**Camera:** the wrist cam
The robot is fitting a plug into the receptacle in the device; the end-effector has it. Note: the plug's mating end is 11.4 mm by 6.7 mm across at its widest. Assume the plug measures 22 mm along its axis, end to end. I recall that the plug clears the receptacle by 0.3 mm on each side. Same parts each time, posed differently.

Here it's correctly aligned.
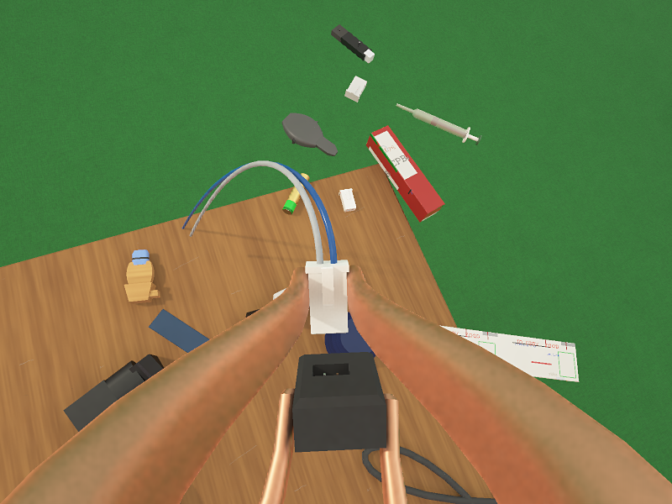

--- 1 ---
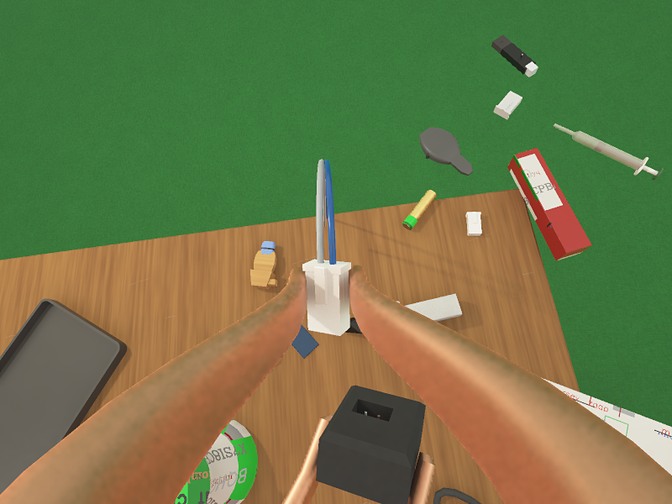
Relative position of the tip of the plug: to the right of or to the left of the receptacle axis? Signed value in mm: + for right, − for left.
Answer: -15.9
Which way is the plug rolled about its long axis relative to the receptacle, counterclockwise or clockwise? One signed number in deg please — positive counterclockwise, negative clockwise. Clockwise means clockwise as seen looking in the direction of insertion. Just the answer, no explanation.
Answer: -7
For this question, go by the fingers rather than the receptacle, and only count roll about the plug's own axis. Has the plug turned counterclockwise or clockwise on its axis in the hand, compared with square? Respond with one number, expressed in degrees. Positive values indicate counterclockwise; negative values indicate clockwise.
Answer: -29
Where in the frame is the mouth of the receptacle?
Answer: [372, 409]
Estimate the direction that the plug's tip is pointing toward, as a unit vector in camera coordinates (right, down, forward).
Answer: [0.03, 0.98, 0.21]

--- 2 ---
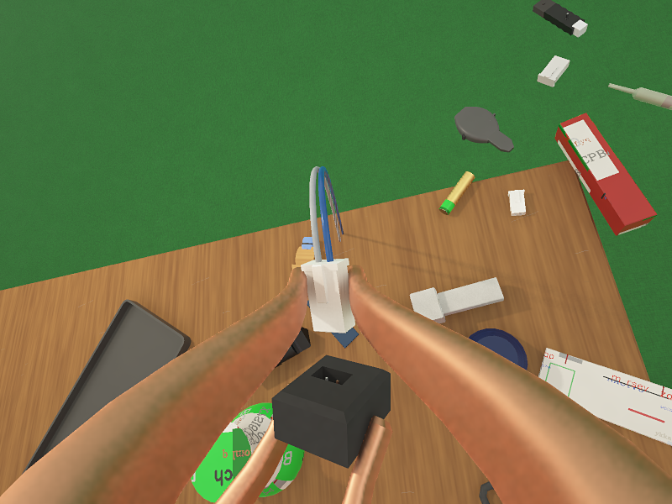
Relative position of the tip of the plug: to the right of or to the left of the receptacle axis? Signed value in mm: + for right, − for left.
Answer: +1.4
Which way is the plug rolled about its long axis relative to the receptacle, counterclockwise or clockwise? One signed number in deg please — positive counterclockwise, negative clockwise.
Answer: +1
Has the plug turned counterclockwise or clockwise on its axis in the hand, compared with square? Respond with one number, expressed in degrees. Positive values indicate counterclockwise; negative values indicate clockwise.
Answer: -31
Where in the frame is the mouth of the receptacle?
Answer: [331, 375]
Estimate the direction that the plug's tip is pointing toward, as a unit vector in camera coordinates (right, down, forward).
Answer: [0.14, 0.98, 0.15]

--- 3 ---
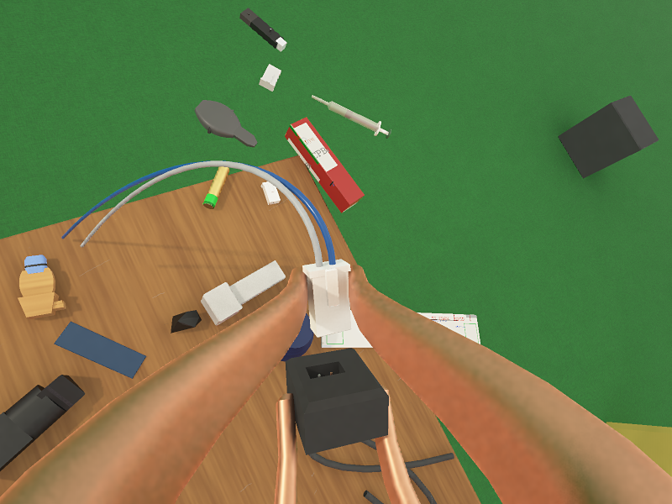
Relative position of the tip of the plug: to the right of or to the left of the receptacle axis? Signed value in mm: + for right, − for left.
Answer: +2.1
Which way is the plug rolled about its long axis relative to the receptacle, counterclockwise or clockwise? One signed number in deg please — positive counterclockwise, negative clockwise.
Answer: +4
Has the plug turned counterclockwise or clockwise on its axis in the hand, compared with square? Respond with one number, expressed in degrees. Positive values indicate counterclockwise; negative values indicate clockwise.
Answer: +19
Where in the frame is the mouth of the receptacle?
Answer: [325, 369]
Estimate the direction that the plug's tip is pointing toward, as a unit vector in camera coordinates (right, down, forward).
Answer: [0.06, 0.96, 0.27]

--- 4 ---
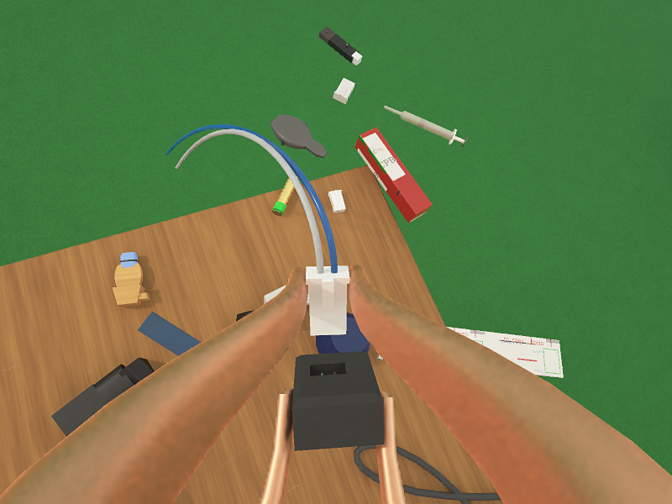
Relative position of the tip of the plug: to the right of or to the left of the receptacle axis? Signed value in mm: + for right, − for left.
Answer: +0.5
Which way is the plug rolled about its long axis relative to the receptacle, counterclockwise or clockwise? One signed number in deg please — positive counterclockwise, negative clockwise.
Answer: -1
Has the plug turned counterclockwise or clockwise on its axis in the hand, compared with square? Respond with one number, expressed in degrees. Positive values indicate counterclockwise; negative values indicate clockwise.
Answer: +1
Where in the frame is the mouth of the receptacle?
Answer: [328, 369]
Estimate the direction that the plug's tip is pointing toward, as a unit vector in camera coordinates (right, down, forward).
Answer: [0.00, 0.89, 0.46]

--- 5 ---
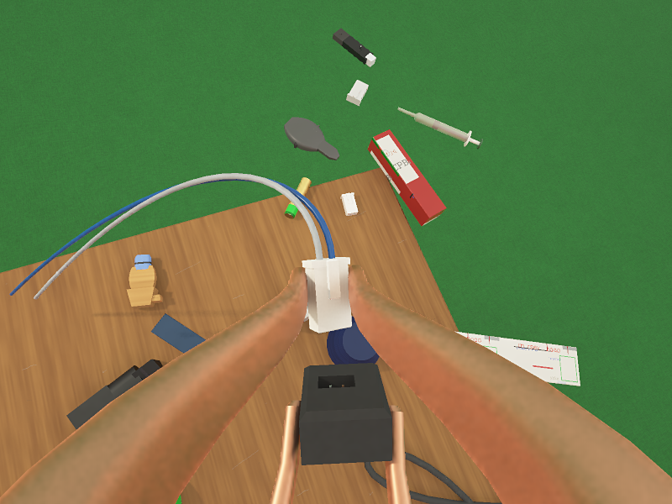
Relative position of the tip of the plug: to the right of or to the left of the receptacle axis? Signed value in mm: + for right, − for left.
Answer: -1.2
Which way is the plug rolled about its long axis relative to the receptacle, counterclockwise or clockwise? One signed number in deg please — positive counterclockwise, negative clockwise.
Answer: +26
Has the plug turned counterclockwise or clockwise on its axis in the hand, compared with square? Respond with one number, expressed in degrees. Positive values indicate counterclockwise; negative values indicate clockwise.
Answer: +26
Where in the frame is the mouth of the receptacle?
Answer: [336, 381]
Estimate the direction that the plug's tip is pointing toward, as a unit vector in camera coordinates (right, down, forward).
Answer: [0.07, 1.00, 0.06]
